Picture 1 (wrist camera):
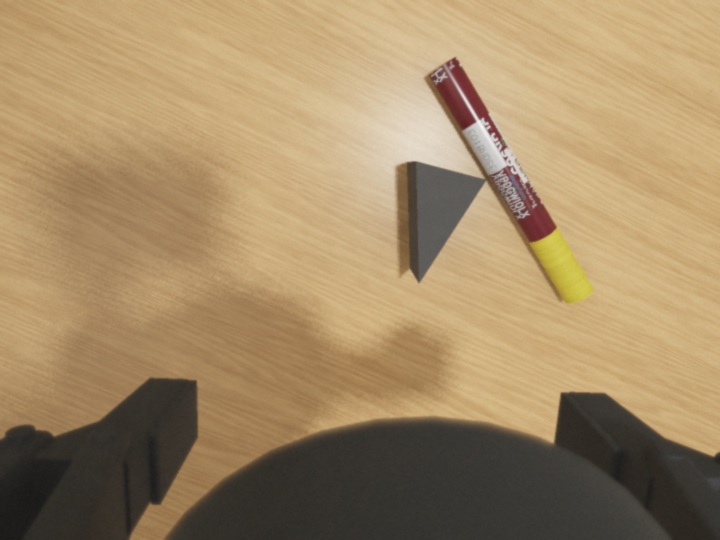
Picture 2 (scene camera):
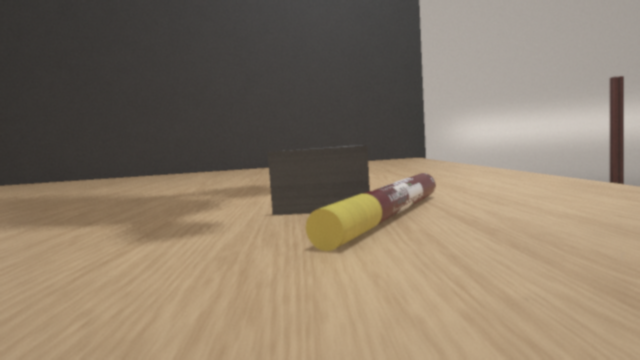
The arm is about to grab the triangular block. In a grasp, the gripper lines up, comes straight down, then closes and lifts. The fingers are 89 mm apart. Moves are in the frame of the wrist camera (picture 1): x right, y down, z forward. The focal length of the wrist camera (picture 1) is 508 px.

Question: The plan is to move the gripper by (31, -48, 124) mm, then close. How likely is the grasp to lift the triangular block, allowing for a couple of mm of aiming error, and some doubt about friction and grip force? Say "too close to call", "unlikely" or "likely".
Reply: likely

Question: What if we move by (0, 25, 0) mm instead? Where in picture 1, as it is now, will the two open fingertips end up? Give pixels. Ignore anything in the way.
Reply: (198, 510) and (556, 519)

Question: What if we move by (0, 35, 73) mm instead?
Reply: (258, 447) and (484, 453)
